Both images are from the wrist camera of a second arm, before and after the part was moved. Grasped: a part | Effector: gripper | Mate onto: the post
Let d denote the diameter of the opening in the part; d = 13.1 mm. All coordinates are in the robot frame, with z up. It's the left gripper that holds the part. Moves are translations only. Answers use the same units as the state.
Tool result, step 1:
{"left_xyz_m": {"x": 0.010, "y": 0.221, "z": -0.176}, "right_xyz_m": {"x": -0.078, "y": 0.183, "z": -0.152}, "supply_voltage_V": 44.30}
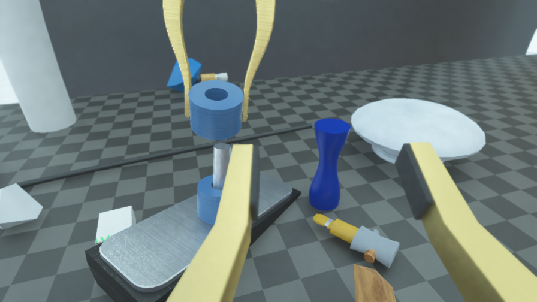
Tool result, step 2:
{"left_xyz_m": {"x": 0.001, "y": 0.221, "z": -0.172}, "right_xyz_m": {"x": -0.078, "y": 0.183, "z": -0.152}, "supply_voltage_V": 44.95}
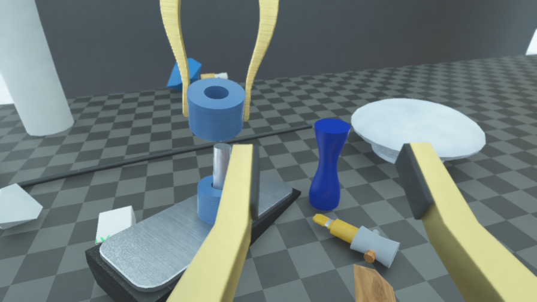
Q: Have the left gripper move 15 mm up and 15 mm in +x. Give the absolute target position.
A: {"x": 0.016, "y": 0.221, "z": -0.157}
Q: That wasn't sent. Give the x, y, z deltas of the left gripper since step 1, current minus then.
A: {"x": -0.009, "y": 0.000, "z": 0.004}
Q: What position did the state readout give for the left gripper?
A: {"x": 0.001, "y": 0.221, "z": -0.172}
